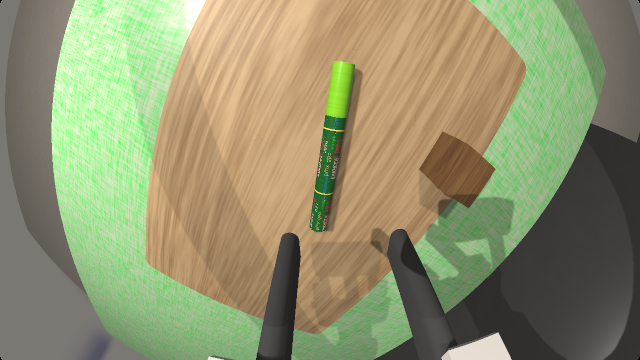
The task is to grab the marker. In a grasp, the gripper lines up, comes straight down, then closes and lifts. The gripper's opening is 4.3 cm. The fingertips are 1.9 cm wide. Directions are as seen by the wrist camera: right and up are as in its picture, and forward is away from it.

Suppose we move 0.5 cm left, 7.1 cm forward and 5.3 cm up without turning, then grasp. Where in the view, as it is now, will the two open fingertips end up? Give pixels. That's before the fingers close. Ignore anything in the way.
(300, 153) and (355, 151)

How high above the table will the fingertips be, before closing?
0.8 cm

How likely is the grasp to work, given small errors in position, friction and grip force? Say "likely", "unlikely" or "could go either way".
could go either way

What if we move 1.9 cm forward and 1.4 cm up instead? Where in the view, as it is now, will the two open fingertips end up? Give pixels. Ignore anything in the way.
(302, 213) and (379, 210)

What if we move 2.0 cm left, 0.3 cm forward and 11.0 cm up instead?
(267, 41) and (344, 38)
